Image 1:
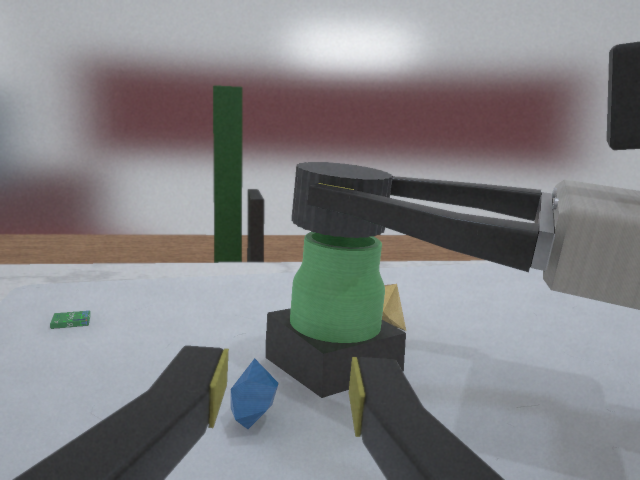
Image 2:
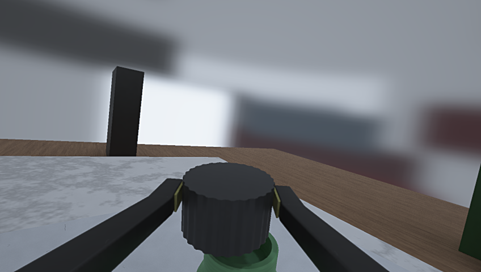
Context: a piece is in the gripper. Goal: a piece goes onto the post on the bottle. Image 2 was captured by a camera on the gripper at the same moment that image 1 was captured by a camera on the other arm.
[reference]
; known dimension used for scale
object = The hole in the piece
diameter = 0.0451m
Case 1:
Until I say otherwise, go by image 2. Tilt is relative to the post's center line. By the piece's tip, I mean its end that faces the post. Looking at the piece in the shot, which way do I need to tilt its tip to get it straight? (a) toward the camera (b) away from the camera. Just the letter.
a
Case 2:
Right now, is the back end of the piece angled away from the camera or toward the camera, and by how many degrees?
Toward the camera, 2 degrees
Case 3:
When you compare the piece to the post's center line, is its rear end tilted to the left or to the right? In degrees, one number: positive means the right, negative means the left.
-1
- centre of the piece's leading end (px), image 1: x=338, y=224
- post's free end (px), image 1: x=343, y=238
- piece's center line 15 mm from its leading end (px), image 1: x=341, y=196
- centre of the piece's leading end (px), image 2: x=225, y=224
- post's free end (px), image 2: x=241, y=240
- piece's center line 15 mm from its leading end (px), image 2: x=227, y=200
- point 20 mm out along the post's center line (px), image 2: x=245, y=210
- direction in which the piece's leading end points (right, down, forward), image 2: [-0.08, 0.97, 0.21]
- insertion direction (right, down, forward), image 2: [-0.10, 0.98, 0.17]
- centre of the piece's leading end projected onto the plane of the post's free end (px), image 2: x=224, y=239
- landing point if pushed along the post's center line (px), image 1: x=336, y=242
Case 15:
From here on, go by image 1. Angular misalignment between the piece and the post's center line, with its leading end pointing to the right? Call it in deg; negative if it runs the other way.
-2
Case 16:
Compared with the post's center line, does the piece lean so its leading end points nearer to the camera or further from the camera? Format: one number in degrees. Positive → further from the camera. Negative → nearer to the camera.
2
